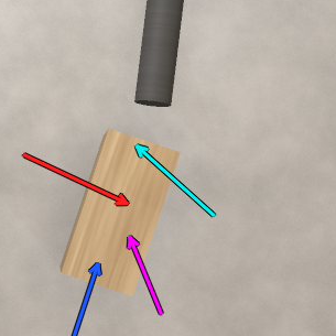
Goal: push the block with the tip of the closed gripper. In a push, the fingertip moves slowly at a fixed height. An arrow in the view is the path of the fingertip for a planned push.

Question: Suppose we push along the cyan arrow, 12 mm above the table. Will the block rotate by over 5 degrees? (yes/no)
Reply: yes
